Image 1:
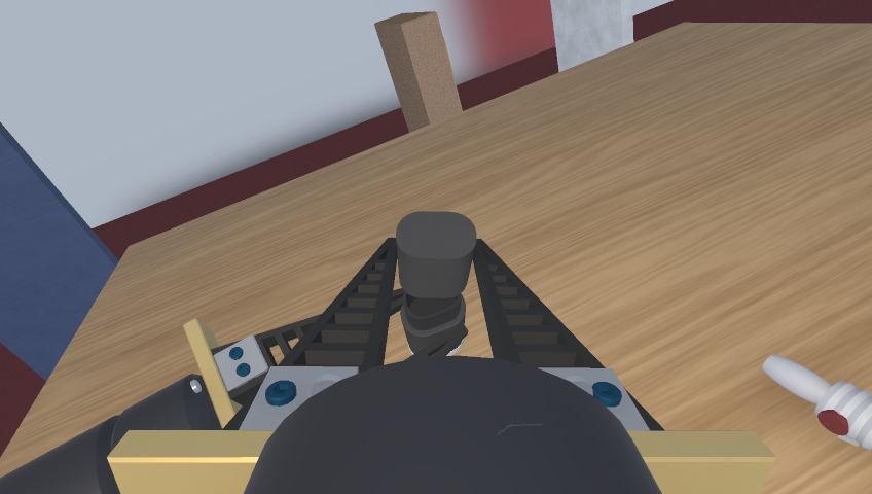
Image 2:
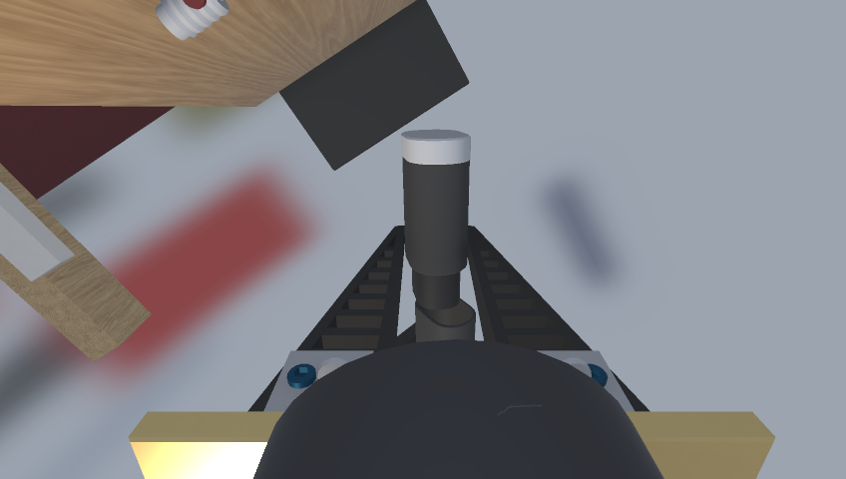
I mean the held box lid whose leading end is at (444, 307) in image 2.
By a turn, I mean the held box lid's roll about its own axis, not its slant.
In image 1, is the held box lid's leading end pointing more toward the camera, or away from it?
away
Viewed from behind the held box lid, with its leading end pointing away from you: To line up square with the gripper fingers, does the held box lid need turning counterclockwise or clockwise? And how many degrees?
0 deg
